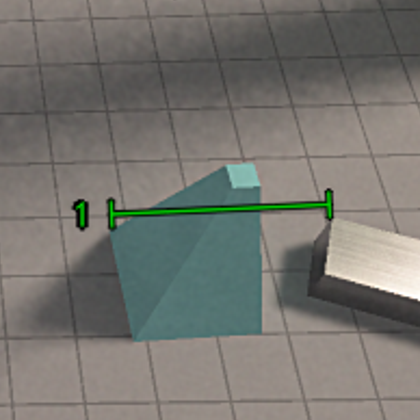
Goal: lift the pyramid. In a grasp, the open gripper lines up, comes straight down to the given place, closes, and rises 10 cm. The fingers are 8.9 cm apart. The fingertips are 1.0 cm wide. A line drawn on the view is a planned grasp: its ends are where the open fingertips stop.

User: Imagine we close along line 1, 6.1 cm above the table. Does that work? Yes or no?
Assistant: Yes
